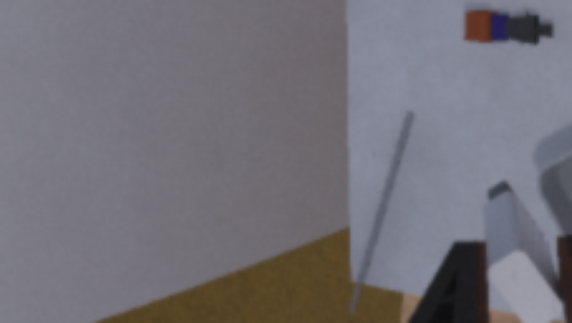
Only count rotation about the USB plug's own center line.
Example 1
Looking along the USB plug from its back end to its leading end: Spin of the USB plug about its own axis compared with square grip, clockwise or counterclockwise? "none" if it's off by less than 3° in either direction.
Counterclockwise

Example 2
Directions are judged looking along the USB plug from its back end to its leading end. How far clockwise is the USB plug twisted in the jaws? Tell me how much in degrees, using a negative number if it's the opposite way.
-30
